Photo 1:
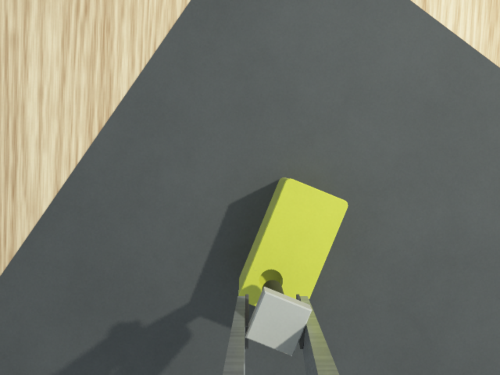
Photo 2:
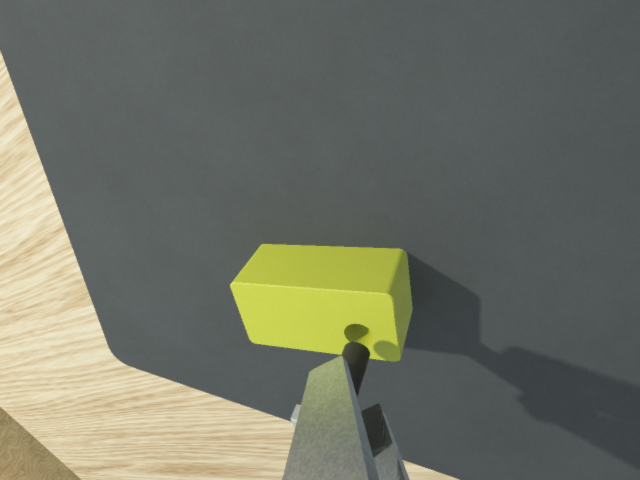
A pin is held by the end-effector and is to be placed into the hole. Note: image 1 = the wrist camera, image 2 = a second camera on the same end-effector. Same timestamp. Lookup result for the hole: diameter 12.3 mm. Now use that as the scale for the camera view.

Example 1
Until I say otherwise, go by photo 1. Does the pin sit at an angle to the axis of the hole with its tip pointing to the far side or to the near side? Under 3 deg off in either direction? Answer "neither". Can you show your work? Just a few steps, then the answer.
If it were straight, the pin would be seen about 20° from end-on
It's seen about 19° from end-on
Its tail end leans 20 - 19 = 1° to the near side, so its tip points to the far side
=> neither
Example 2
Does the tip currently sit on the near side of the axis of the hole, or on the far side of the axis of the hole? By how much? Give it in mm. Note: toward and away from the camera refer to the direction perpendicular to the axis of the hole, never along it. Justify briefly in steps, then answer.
Photo 1: tip at (272, 290), hole at (271, 281)
Photo 2: tip at (357, 351), hole at (359, 335)
Let g be the gap along the axis, d the offset away from photo 1's camera, and s the offset to the right in photo 1
s ≈ -0.5 mm
In photo 1 it looks 4.2 mm out along the axis: 0.32 g + 0.95 d = 4.2
In photo 2 it looks 5.7 mm out along the axis: 0.75 g - 0.56 d - 0.35 s = 5.7
Solving: g = 8.5 mm, d = 1.5 mm
=> far side, 1.5 mm
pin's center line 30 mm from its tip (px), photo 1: (277, 315)
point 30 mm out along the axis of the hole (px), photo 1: (276, 303)
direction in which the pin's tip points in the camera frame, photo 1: [0.00, -0.04, 1.00]
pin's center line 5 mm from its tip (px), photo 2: (353, 361)
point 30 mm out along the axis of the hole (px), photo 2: (336, 399)
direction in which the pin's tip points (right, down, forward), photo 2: [0.32, -0.56, 0.77]
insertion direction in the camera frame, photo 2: [0.33, -0.54, 0.77]
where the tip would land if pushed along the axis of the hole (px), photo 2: (362, 334)
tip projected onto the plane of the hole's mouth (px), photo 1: (270, 284)
